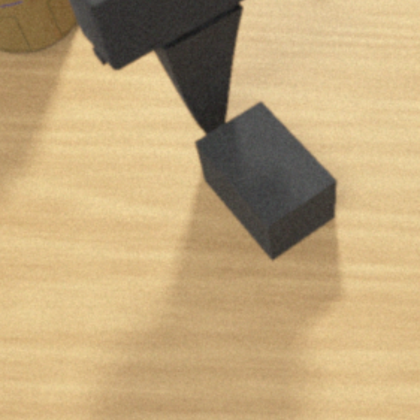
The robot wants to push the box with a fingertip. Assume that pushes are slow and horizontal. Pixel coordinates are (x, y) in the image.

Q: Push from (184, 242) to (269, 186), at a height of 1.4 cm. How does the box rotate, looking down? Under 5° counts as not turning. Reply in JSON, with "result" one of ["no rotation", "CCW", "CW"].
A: {"result": "no rotation"}
